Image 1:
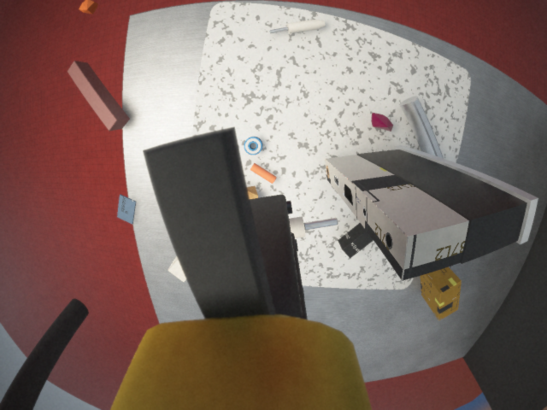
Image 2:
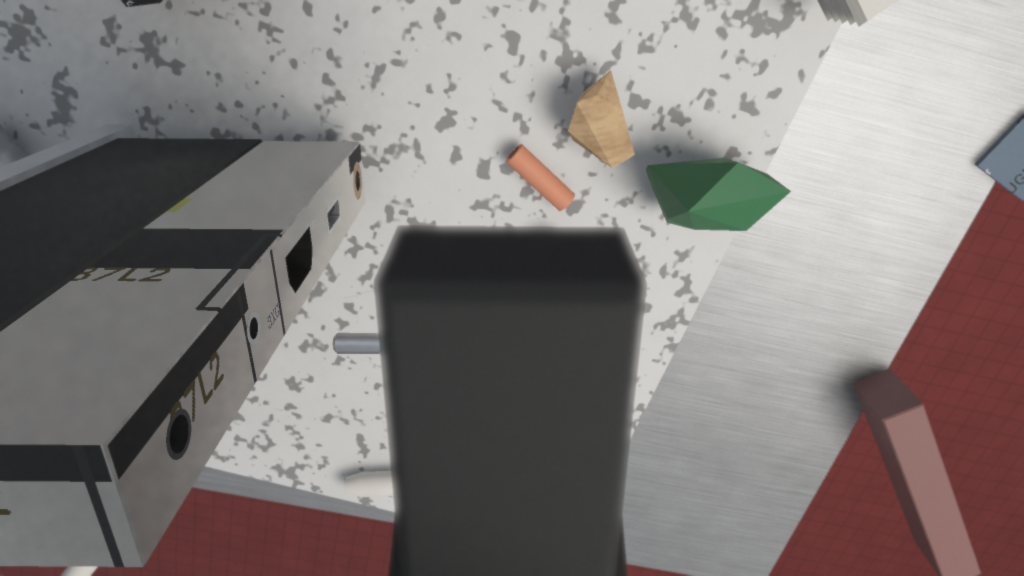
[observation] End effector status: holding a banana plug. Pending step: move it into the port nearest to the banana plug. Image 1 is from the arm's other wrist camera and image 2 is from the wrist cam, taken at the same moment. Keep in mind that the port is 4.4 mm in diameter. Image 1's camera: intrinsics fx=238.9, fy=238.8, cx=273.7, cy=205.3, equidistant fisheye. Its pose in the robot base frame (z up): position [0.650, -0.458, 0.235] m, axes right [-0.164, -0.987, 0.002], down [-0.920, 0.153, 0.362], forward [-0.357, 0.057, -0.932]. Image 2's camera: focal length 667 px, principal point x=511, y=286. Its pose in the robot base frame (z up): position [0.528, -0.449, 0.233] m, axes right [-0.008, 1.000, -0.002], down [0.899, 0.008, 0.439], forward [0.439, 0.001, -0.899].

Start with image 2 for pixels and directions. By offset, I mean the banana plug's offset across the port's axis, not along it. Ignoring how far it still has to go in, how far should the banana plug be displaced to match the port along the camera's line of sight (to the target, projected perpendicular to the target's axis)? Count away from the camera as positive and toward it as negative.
+4.5 mm
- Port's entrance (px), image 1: x=364, y=212
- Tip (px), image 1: x=337, y=221
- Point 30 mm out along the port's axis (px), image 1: x=312, y=220
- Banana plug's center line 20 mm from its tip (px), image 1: x=300, y=227
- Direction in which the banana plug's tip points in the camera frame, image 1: [0.99, -0.15, -0.06]
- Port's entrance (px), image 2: x=253, y=328
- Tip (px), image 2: x=334, y=343
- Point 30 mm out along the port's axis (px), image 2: x=406, y=329
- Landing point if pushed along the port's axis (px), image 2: x=244, y=342
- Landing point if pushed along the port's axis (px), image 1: x=367, y=215
